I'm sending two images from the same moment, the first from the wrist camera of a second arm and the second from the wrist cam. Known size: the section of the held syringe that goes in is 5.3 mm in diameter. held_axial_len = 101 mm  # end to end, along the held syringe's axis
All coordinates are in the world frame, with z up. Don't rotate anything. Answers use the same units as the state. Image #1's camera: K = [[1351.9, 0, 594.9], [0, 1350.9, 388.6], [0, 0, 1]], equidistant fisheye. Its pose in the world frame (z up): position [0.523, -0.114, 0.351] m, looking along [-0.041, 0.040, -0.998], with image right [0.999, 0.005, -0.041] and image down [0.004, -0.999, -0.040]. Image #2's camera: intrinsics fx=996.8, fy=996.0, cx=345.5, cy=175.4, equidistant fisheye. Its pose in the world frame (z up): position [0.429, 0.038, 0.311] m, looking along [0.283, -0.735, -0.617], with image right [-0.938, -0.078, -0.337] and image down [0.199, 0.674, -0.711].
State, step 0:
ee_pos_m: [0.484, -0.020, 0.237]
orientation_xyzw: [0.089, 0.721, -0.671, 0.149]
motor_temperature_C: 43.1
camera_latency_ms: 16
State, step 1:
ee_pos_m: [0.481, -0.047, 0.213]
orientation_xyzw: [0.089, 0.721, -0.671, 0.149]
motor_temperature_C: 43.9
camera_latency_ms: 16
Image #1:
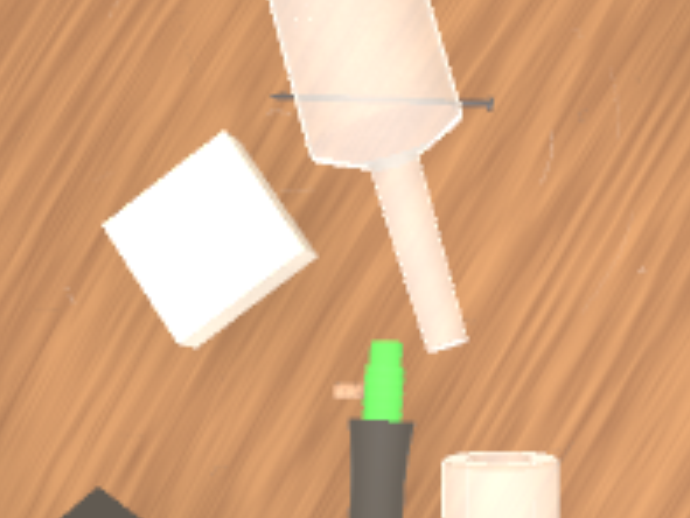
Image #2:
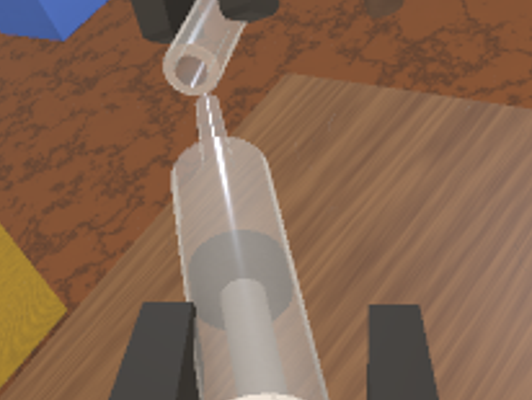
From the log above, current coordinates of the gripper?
[0.481, -0.047, 0.213]
